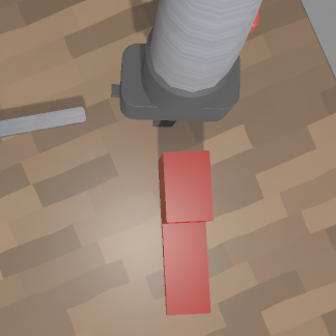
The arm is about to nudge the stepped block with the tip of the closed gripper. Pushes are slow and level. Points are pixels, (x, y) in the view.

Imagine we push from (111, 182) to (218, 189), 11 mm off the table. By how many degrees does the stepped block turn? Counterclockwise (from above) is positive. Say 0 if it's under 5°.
-51
